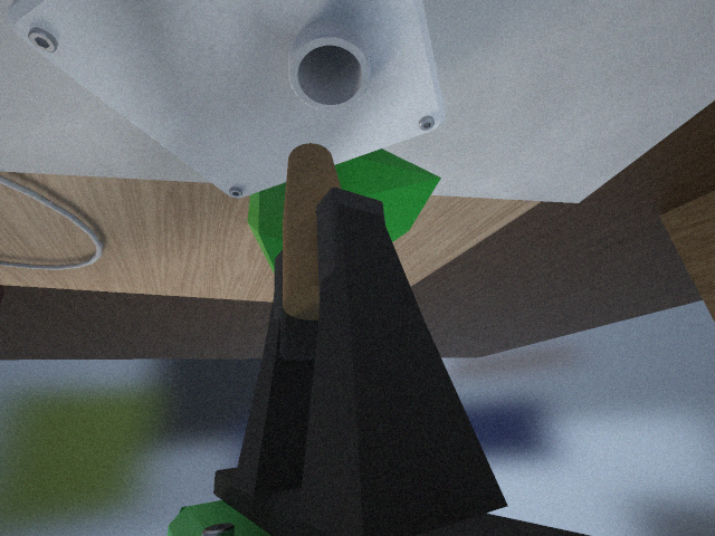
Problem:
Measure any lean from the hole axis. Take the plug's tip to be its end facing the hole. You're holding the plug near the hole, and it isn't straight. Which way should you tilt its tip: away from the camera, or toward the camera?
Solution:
toward

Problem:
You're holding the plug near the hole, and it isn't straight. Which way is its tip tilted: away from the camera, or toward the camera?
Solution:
away

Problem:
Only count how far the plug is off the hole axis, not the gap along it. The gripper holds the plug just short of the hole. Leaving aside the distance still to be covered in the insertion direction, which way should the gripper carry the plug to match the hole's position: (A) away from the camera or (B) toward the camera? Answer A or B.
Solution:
B

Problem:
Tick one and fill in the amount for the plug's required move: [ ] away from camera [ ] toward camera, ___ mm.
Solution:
Toward camera, 12 mm

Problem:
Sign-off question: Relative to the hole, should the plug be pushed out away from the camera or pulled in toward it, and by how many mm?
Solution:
In toward the camera, 12 mm

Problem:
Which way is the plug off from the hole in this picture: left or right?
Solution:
left

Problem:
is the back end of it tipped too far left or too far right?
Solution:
right

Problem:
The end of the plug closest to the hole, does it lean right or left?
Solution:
It leans left.

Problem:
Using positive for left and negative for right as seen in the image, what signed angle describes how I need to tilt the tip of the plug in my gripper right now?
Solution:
-3.0°
